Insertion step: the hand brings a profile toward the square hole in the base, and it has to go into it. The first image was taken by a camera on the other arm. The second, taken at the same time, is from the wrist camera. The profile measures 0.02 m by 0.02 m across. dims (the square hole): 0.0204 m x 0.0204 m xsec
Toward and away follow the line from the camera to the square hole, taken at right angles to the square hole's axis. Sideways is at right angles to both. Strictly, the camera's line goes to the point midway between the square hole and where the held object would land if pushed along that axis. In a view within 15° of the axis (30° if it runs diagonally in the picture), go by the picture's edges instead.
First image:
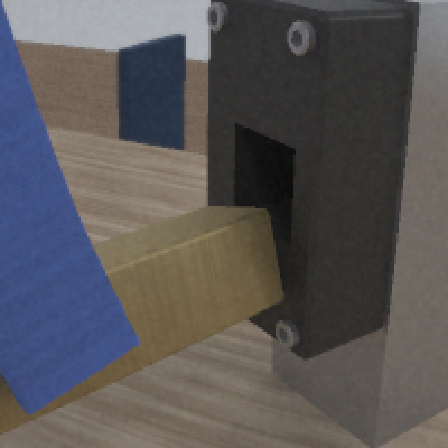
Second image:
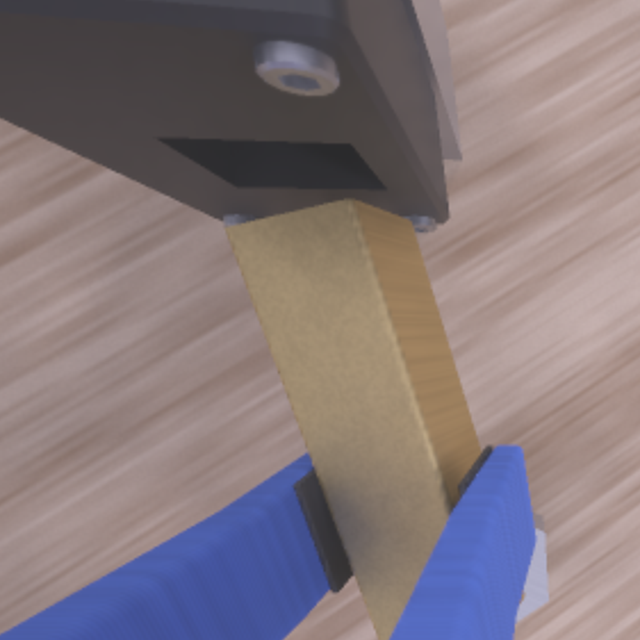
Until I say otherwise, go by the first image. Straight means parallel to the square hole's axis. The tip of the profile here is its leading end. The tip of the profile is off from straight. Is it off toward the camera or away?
away
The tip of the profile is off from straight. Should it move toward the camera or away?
toward
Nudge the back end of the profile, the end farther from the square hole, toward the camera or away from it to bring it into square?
Away from it
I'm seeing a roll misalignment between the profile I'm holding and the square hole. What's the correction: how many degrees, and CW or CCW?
15.8° CW
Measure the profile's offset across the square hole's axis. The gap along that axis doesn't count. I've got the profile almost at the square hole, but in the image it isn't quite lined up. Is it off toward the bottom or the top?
bottom
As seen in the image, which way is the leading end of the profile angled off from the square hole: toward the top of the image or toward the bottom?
top
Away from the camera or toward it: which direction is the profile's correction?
Toward the camera.
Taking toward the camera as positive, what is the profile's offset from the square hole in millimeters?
-7.4 mm
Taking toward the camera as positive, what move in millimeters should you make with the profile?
7.4 mm
